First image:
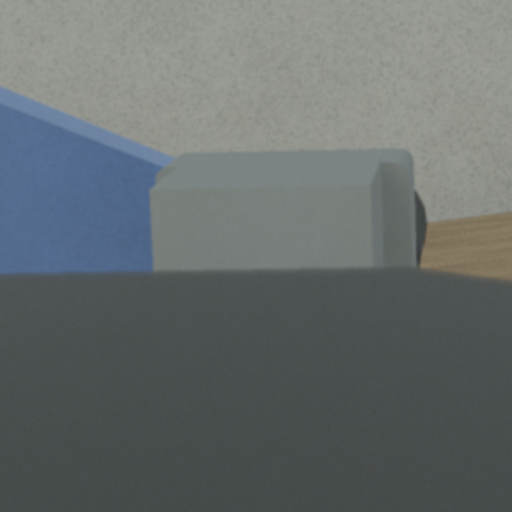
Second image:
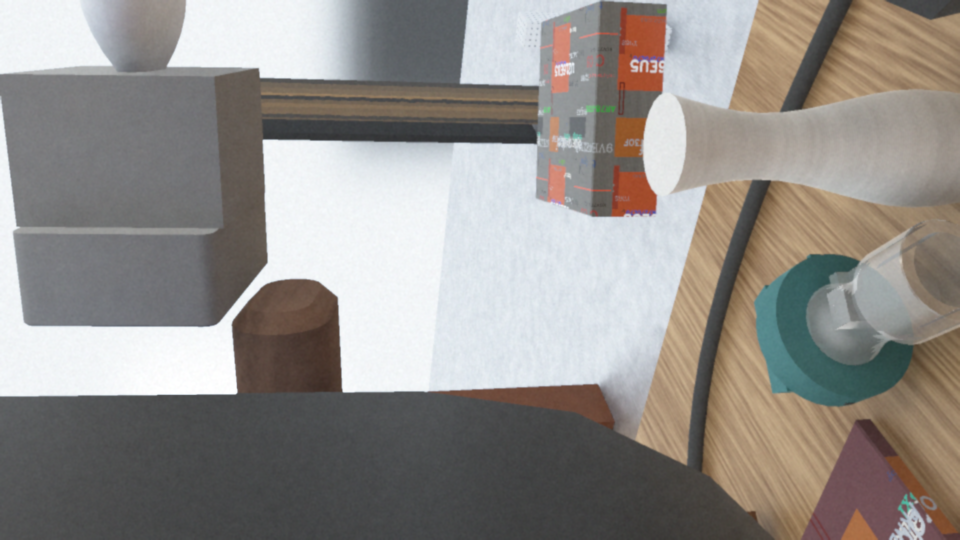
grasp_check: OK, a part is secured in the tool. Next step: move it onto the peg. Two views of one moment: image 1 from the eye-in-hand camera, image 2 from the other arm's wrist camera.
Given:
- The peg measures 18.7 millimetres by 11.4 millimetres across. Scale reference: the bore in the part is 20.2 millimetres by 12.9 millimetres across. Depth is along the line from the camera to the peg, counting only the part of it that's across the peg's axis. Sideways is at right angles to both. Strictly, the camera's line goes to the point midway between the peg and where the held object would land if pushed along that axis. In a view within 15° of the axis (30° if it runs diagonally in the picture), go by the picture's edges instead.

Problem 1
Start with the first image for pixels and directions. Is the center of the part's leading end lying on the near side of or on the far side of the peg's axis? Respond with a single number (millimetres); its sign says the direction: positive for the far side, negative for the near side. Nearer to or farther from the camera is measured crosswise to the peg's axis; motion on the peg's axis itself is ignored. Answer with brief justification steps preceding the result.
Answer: The first image: leading end at (297, 237), peg at (293, 362)
The second image: leading end at (160, 290), peg at (286, 294)
Let g be the gap along the axis, d the offset away from the first image's camera, and s the offset to the right in the first image
s ≈ -6.3 mm
In the first image it looks -13.6 mm out along the axis: 0.31 g + 0.95 d + 0.06 s = -13.6
In the second image it looks 1.5 mm out along the axis: 0.96 g - 0.17 d + 0.21 s = 1.5
Solving: g = 0.4 mm, d = -14.1 mm
So: -14.1
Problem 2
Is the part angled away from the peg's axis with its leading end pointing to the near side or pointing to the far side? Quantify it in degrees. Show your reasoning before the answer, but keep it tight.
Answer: If it were straight, the part would be seen about 14° from end-on
It's seen about 15° from end-on
Its tail end leans 15 - 14 = 1° to the far side, so its leading end points to the near side
So: Near side, 1 degree
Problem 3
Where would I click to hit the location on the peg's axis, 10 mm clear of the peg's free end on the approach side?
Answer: (282, 388)
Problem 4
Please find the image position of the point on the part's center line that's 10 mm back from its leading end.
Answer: (285, 257)
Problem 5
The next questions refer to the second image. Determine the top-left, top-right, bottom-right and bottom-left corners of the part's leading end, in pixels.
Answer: (18, 327), (115, 261), (270, 262), (217, 328)
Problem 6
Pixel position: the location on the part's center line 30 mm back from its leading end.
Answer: (139, 35)
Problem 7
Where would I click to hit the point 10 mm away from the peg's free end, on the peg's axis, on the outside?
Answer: (281, 213)
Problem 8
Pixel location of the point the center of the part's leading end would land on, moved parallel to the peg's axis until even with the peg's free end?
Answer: (160, 293)
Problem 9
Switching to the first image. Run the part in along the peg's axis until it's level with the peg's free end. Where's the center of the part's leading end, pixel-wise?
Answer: (297, 236)
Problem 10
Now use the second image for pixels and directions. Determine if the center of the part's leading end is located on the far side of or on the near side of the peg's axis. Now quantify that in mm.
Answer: Far side, 5.0 mm
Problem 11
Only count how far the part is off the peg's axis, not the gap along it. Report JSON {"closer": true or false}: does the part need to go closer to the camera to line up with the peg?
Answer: {"closer": true}
